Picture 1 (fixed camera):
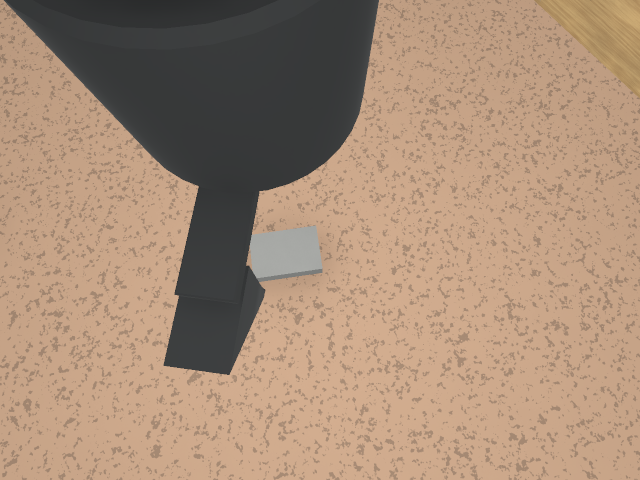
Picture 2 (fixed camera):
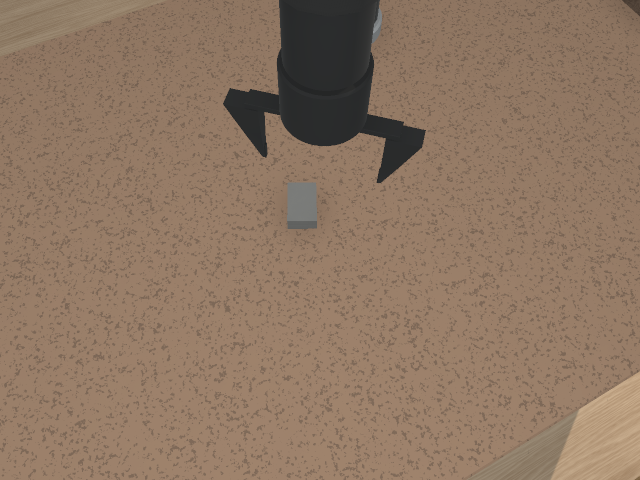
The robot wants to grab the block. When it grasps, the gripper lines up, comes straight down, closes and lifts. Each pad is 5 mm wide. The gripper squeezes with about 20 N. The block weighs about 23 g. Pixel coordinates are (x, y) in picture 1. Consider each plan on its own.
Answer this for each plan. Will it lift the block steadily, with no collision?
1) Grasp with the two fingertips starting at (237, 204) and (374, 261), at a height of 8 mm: No.
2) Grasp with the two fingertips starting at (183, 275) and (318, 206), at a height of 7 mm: No.
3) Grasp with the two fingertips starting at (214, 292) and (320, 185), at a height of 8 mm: No.
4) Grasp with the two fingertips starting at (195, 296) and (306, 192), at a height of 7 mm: No.
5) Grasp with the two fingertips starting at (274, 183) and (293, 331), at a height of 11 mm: Yes.
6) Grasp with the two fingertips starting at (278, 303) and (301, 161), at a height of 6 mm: Yes.
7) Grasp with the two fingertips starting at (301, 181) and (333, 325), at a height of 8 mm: Yes.
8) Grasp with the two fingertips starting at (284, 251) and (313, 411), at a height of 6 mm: No.
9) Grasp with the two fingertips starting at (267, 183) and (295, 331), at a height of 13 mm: Yes.
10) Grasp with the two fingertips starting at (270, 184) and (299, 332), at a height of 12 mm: Yes.
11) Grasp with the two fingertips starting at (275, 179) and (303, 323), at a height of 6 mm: Yes.
